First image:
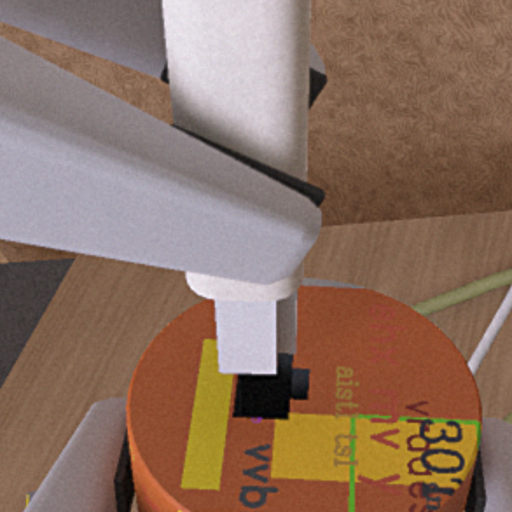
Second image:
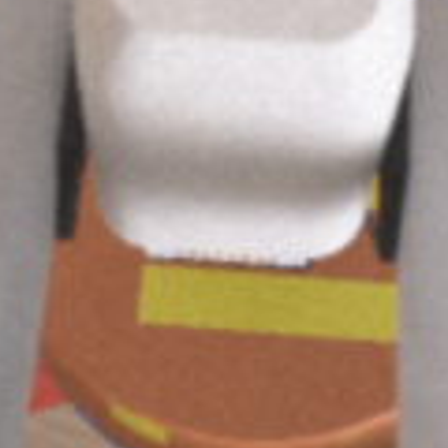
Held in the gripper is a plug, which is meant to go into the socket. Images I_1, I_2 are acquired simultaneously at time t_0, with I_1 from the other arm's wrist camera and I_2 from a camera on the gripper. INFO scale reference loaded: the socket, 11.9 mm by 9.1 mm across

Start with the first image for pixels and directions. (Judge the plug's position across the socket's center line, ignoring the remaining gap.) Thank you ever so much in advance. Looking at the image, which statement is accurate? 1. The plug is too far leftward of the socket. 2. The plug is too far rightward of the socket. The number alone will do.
1

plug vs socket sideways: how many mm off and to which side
1.7 mm, left

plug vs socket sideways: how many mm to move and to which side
1.7 mm, right
